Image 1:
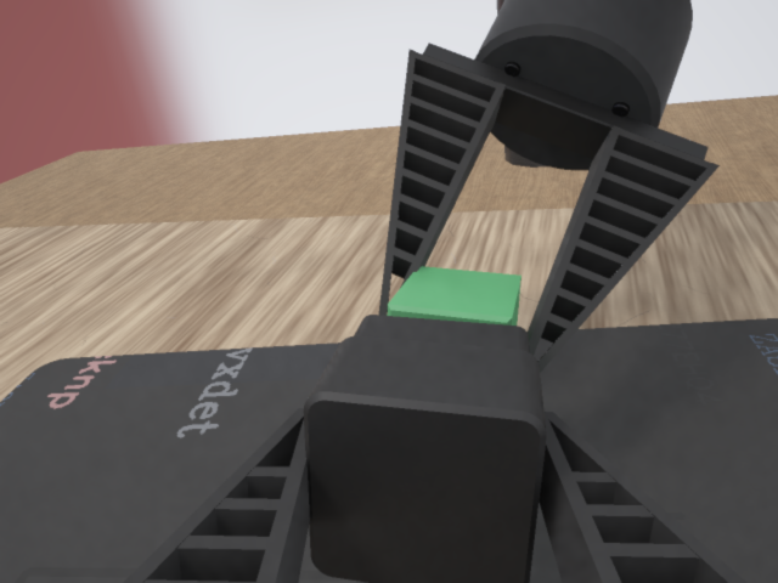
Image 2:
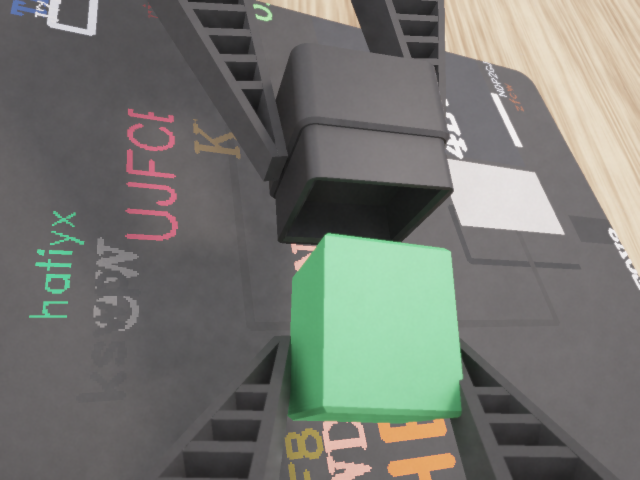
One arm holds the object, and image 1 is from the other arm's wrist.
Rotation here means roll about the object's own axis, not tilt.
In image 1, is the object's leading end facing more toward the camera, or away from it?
Toward
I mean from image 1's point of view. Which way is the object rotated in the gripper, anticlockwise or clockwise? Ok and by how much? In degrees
19° anticlockwise
